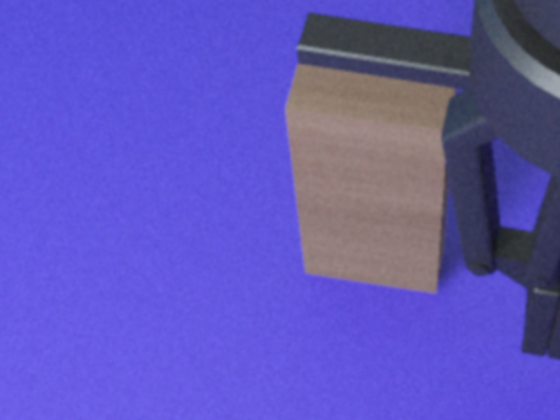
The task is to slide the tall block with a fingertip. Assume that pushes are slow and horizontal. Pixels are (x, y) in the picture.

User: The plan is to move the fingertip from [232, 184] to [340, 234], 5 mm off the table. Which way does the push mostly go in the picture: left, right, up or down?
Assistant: right

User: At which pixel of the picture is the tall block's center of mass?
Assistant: [373, 184]

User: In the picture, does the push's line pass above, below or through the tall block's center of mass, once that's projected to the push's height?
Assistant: Through it

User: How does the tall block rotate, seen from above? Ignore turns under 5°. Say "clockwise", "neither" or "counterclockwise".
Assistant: neither
